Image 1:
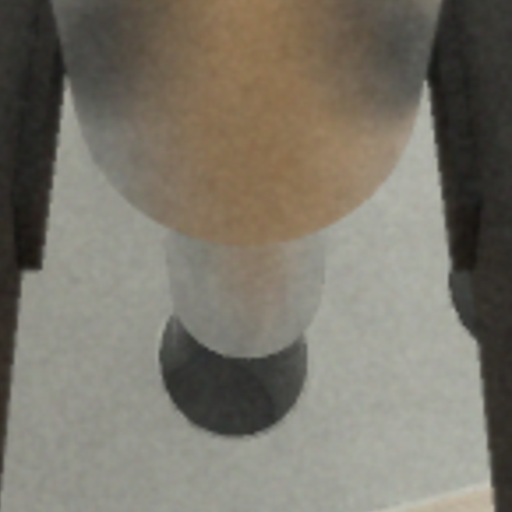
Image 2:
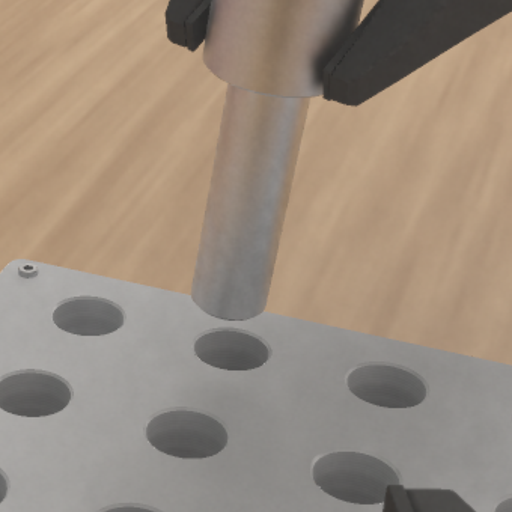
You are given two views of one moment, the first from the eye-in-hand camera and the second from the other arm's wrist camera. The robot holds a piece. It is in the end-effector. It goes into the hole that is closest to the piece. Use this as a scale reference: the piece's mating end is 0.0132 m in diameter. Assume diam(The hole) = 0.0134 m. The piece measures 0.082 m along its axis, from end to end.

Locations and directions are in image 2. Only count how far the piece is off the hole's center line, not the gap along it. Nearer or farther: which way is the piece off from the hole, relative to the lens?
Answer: Nearer
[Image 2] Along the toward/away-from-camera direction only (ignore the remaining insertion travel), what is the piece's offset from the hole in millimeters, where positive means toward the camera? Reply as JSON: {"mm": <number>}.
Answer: {"mm": 2.8}
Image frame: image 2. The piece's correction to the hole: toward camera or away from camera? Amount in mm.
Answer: Away from camera, 2.8 mm.
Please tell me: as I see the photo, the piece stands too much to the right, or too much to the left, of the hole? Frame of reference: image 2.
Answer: Too much to the left
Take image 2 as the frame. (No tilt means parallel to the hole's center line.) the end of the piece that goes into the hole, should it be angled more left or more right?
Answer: right
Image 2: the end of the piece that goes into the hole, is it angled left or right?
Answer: left
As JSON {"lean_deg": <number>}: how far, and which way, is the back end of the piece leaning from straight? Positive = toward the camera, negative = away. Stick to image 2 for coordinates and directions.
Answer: {"lean_deg": 2}
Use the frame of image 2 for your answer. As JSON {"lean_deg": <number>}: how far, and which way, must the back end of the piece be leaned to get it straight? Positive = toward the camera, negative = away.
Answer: {"lean_deg": -2}
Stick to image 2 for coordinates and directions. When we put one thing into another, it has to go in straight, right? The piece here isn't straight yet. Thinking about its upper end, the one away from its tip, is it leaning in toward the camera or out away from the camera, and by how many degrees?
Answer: In toward the camera, 2 degrees.
